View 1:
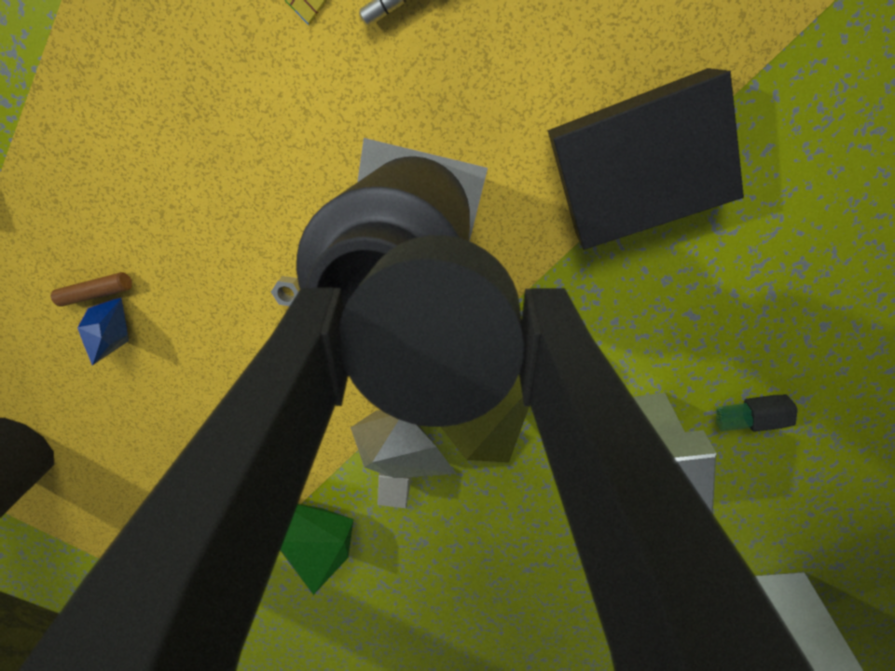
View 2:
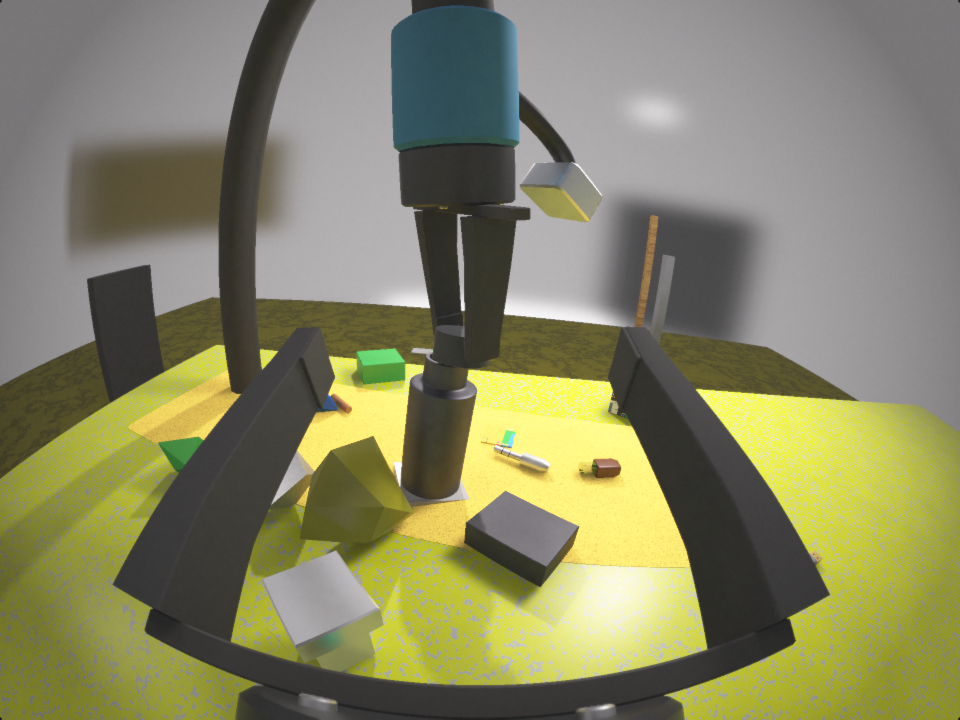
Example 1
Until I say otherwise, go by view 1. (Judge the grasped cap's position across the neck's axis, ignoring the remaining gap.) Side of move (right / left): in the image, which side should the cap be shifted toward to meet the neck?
Left

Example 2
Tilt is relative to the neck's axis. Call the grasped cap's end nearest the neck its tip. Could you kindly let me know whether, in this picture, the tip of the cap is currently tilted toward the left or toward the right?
The tip is tilted toward the right.
